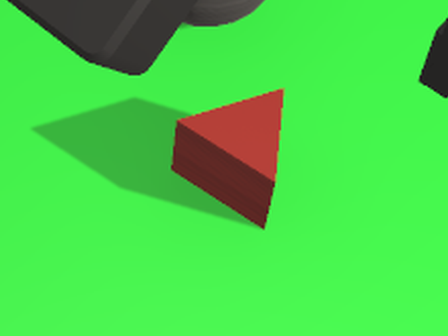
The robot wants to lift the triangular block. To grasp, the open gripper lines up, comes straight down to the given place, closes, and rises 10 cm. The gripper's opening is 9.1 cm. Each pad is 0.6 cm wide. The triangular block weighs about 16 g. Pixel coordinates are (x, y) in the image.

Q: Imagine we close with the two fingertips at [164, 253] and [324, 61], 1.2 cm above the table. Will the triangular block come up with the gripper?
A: Yes.
